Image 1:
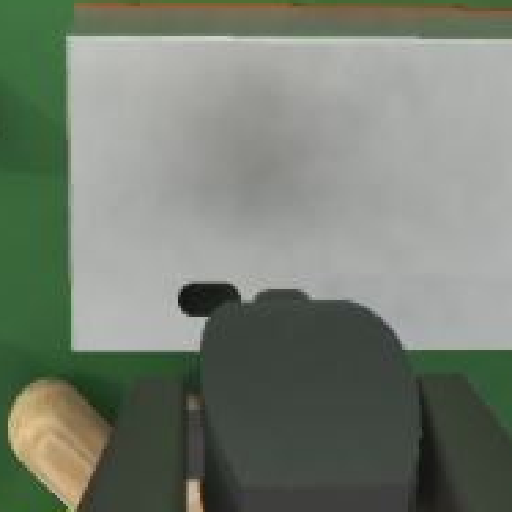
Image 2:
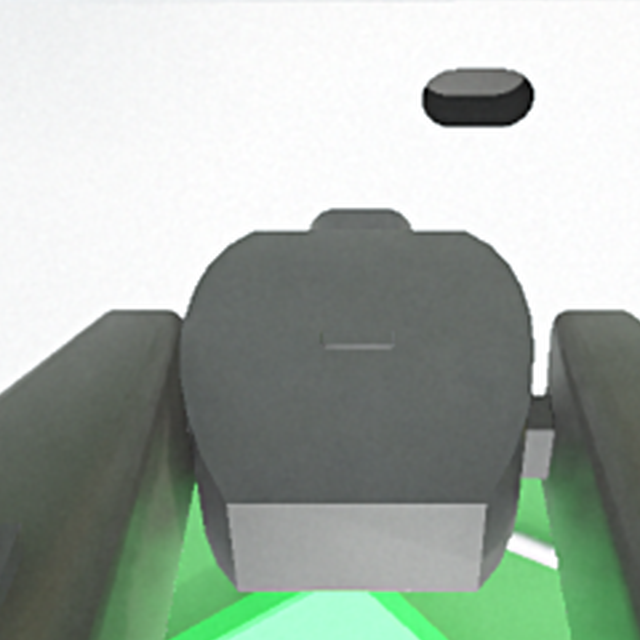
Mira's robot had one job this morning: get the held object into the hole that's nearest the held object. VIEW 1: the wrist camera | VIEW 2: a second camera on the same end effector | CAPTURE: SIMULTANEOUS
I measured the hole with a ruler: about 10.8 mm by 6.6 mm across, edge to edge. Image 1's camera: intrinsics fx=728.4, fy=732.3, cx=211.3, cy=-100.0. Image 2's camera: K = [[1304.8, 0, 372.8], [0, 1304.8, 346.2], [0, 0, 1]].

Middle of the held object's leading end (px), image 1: (281, 304)
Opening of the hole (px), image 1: (209, 299)
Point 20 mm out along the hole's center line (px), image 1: (211, 399)
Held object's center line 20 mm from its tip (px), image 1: (301, 410)
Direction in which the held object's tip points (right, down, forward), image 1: [-0.03, -0.12, 0.99]
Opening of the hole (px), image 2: (477, 99)
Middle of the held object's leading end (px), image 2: (360, 228)
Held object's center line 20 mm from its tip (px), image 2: (359, 390)
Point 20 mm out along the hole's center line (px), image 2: (495, 228)
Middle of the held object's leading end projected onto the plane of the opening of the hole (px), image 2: (360, 165)
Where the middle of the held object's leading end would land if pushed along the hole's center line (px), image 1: (274, 261)

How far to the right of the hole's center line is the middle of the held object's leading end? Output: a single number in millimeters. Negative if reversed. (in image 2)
-11.5

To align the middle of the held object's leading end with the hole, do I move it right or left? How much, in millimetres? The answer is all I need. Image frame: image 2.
11.5 mm right

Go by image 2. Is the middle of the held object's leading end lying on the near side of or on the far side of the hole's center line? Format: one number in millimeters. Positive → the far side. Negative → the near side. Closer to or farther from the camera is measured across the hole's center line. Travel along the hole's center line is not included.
6.3

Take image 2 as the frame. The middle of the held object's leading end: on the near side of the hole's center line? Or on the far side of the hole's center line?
Far side

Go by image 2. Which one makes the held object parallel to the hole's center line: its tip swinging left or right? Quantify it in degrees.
1 degree left

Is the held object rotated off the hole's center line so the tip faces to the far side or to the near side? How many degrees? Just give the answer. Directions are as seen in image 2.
3 degrees to the near side

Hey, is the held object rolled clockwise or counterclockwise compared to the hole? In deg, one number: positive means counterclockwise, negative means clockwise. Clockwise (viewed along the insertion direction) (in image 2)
0

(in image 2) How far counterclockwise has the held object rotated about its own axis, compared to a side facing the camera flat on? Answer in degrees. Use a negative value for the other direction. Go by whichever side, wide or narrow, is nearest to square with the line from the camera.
1
